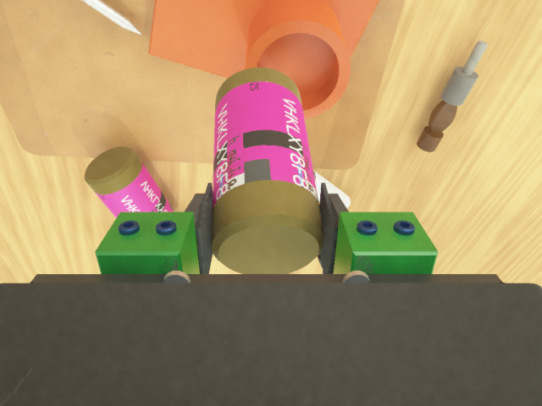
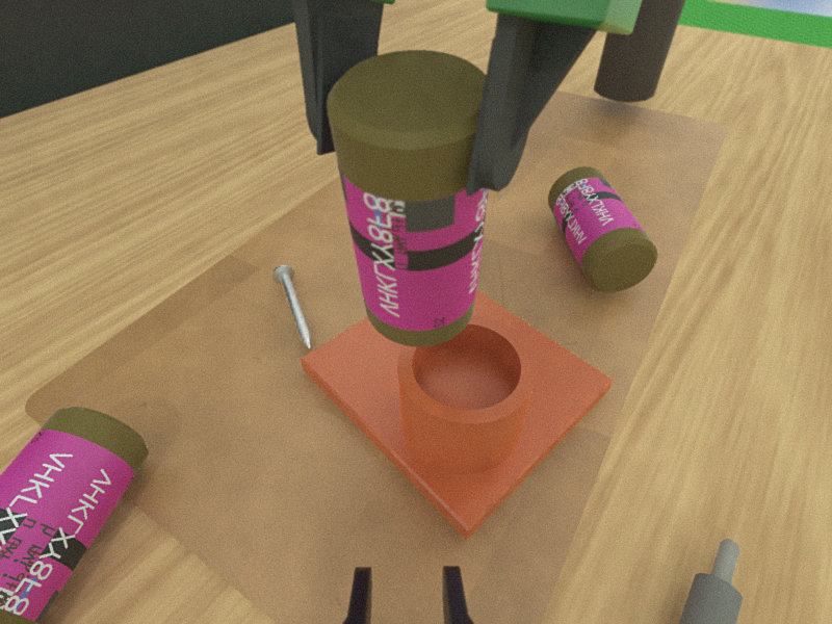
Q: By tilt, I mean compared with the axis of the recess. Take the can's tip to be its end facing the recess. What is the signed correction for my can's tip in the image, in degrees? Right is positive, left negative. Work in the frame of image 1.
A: 3°
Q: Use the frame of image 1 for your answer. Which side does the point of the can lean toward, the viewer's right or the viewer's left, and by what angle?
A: The viewer's left, 3°
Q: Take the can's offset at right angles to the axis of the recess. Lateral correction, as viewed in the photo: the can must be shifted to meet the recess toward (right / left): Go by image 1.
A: Right
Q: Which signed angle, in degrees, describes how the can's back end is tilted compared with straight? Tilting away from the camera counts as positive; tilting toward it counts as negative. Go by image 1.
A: +8°
